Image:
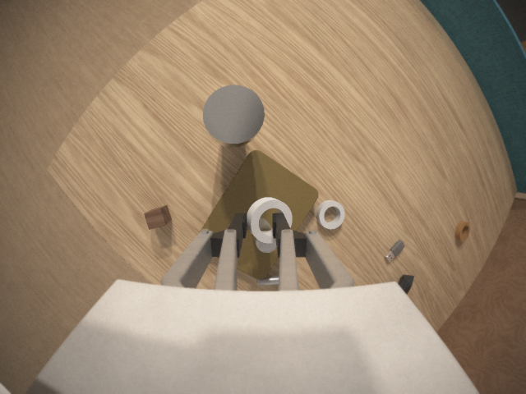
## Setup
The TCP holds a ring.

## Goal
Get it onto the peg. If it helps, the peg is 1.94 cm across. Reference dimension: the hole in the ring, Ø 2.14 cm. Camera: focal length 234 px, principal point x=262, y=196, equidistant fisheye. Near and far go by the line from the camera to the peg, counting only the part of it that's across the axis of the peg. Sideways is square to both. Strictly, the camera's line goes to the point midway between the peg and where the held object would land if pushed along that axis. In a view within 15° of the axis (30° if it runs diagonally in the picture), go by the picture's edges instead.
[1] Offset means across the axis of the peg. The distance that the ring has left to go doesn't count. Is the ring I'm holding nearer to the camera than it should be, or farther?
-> It's nearer than it should be.
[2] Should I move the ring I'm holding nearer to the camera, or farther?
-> I should move it farther.
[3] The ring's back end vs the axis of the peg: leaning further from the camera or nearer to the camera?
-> further
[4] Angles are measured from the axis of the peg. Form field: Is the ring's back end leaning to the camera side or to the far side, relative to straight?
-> The back end leans 11° to the far side.
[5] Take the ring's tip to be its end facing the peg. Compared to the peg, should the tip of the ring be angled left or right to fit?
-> Right.
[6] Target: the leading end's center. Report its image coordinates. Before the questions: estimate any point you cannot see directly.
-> x=266, y=218
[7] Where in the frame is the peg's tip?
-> x=268, y=242
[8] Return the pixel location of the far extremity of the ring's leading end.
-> x=275, y=234
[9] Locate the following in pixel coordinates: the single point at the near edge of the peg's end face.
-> x=263, y=235
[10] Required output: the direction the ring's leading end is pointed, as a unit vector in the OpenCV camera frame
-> [-0.37, -0.18, 0.91]
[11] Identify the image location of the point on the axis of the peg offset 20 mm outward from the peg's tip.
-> x=272, y=250
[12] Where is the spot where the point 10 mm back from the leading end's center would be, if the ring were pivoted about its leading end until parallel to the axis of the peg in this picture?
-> x=268, y=220
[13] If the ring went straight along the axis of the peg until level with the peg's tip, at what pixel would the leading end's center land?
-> x=265, y=217
